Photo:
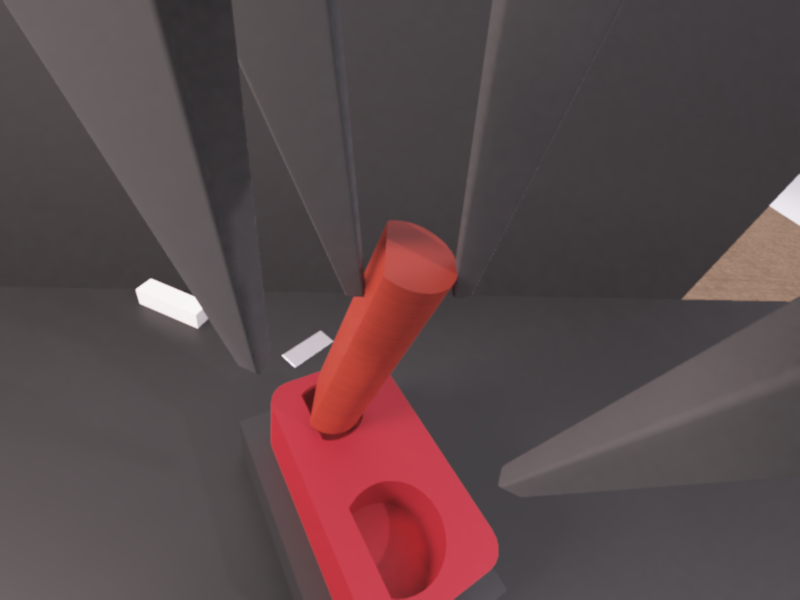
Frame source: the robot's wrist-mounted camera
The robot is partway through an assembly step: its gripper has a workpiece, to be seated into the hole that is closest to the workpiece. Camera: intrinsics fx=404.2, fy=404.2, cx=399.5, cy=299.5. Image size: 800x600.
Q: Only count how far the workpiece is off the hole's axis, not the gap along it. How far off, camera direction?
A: 1 mm too far from the camera.
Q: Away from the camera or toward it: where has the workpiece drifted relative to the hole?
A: Away from it
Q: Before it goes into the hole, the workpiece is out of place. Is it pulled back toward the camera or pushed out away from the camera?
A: Pushed out
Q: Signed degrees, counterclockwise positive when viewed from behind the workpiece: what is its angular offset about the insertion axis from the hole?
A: -31.4
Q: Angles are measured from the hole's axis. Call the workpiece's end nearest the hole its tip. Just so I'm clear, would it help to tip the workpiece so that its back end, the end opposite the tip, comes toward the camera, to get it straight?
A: No
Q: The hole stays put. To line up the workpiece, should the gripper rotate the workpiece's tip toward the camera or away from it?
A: Rotate the tip 5.6° toward the camera.
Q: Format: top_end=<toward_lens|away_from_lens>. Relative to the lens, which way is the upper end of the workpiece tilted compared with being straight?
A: top_end=toward_lens
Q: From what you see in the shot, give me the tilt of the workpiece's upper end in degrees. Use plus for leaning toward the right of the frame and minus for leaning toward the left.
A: 8.7°
